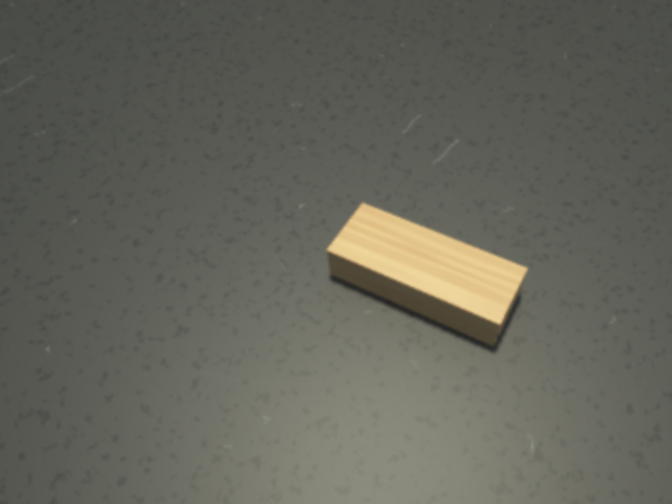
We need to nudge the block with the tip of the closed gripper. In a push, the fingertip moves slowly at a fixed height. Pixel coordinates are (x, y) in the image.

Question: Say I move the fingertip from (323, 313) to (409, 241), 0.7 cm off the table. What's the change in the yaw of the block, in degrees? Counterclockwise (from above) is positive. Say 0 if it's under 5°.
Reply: -48
